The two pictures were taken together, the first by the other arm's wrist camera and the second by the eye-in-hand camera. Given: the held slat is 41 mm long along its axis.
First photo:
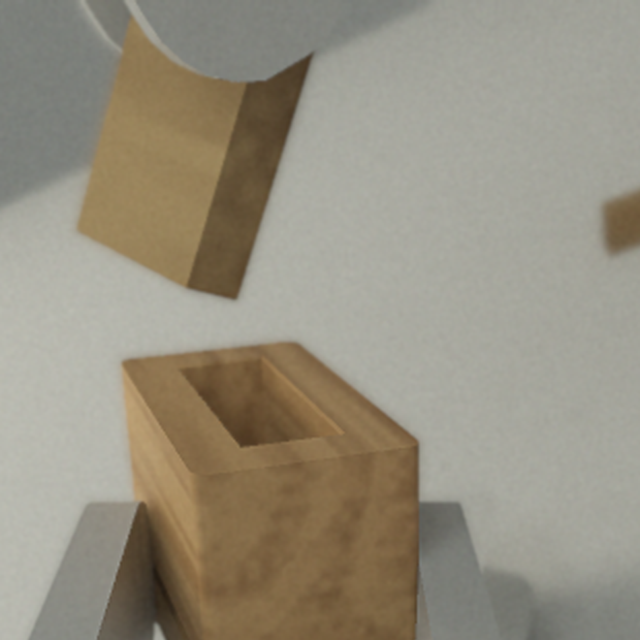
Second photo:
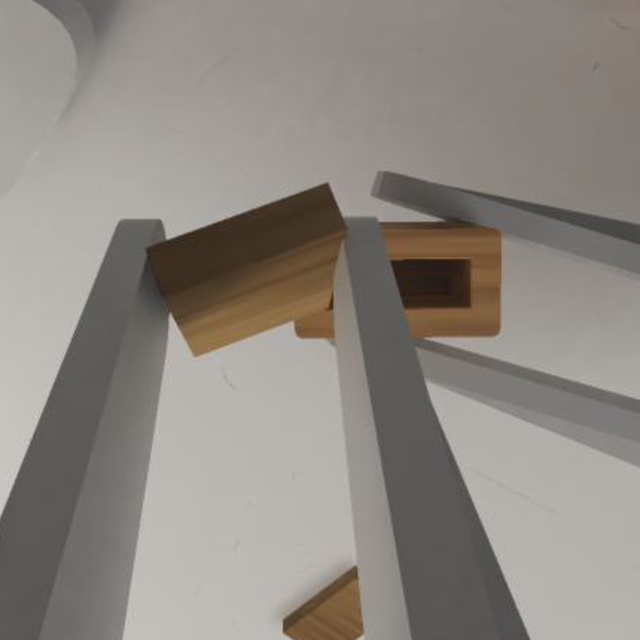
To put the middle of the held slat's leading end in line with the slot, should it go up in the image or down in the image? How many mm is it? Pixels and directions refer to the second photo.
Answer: Up, 4.0 mm

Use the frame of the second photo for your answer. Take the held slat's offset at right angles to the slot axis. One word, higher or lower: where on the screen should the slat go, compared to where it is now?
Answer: higher

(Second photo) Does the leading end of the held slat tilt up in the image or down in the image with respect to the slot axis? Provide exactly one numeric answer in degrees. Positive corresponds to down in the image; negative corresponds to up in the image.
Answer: 21

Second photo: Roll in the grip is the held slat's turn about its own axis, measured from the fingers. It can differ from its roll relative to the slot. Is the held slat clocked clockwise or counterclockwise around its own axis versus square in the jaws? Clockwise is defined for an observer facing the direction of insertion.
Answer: Counterclockwise

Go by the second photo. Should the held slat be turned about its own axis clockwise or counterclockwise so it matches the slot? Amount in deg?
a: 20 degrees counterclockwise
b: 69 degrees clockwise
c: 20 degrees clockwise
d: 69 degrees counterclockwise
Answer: c

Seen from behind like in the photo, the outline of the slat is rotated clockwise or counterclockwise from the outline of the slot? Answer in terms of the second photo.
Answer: counterclockwise

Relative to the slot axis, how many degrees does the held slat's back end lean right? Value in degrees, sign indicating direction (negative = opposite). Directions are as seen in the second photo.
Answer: -1
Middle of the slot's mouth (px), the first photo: (252, 396)
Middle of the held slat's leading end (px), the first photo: (152, 265)
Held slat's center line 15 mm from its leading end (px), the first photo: (194, 117)
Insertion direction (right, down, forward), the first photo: [0.03, 0.91, 0.42]
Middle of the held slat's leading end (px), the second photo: (255, 314)
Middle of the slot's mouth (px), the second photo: (397, 283)
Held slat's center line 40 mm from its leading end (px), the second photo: (246, 240)
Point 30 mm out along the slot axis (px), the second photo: (432, 310)
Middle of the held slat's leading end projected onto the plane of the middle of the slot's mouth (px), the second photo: (255, 307)
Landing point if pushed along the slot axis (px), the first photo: (158, 337)

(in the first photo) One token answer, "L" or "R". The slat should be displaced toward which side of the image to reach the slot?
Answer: R

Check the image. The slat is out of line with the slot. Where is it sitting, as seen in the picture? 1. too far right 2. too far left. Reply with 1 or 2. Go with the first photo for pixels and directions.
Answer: 2

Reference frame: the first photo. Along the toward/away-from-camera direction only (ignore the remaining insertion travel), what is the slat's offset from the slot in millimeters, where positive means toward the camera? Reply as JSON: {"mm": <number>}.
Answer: {"mm": -22.9}
